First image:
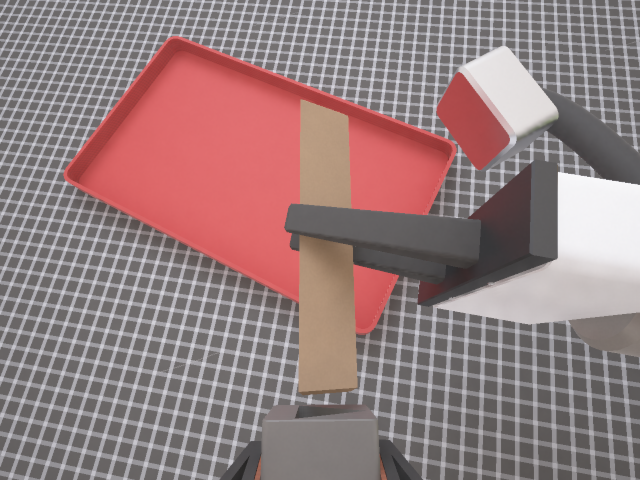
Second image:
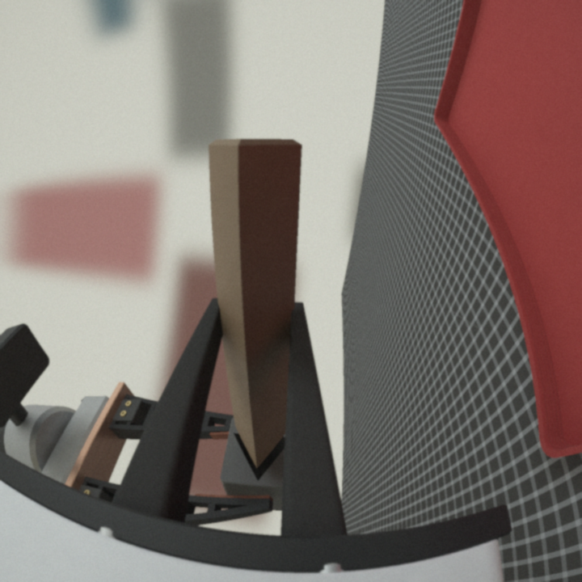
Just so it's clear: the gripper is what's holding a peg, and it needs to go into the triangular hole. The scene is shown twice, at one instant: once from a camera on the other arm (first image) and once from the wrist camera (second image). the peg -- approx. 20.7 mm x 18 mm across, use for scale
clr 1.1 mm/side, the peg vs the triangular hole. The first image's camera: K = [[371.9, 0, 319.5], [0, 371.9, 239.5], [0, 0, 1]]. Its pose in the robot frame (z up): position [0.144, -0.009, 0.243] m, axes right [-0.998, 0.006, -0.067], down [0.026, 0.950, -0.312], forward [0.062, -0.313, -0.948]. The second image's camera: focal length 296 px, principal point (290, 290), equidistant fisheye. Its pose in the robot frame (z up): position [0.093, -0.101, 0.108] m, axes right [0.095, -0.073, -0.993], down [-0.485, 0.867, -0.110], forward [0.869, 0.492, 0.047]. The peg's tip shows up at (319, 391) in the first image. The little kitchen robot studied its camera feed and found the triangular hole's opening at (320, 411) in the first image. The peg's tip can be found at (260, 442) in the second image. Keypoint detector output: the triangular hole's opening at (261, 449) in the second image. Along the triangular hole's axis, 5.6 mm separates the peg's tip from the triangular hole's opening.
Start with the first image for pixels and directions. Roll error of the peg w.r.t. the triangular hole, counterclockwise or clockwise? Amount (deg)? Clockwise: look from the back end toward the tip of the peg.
0 deg

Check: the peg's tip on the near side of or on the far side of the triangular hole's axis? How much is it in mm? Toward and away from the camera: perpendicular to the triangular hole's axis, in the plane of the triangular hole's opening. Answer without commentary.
0.2 mm to the near side

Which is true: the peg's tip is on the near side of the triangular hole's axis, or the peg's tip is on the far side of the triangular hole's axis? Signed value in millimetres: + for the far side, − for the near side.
-0.2

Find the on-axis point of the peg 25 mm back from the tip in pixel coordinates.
(318, 310)

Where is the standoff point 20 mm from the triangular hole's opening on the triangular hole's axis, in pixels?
(319, 344)

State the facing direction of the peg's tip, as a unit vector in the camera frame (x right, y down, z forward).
[0.01, 0.96, -0.28]

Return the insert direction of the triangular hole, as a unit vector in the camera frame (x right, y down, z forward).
[0.01, 0.96, -0.28]

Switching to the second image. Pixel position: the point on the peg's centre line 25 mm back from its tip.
(257, 402)

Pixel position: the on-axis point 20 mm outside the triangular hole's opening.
(259, 421)

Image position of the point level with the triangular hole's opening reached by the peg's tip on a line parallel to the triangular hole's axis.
(260, 449)

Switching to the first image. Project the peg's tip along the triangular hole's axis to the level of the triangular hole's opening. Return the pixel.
(319, 411)
